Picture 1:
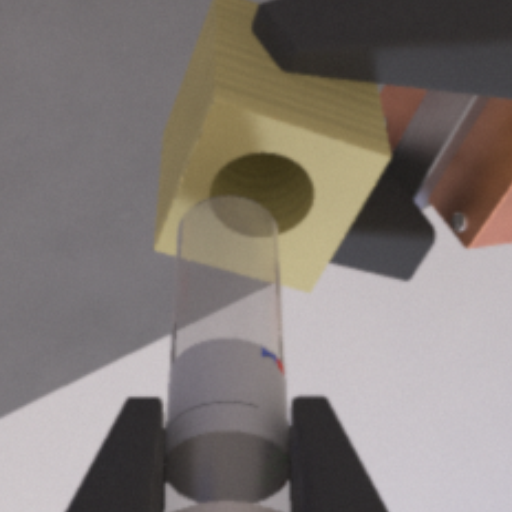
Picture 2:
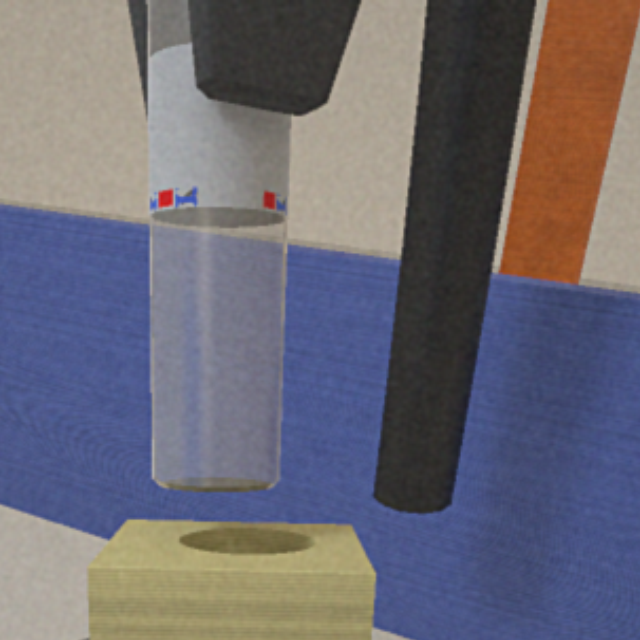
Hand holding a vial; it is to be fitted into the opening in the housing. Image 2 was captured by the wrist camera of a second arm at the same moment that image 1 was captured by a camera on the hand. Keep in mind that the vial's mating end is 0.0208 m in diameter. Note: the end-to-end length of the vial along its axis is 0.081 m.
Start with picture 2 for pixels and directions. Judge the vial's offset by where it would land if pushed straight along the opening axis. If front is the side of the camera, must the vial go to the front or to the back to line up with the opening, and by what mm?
To the front, 5.8 mm.
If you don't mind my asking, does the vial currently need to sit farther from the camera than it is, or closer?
closer
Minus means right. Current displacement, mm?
5.2 mm
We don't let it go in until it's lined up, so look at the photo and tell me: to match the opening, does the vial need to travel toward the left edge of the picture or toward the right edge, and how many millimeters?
Toward the right edge, 5.2 mm
